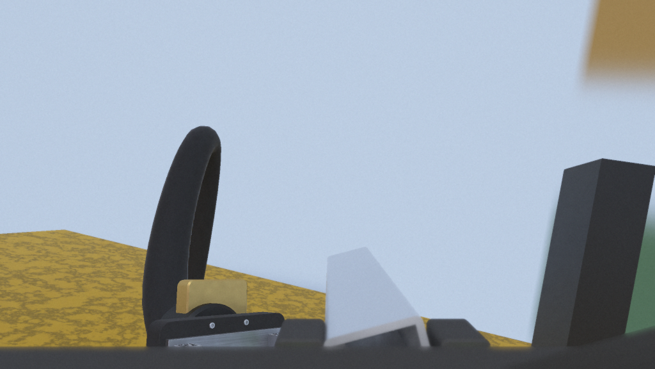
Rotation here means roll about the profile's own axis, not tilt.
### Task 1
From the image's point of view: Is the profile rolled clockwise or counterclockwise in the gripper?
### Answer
Counterclockwise

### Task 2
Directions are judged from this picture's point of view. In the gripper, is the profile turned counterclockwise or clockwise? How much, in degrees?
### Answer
Counterclockwise, 15°

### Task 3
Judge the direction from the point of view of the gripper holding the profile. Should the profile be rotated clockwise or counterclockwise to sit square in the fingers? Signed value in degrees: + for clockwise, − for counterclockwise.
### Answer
15

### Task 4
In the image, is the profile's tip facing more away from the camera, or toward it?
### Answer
Away
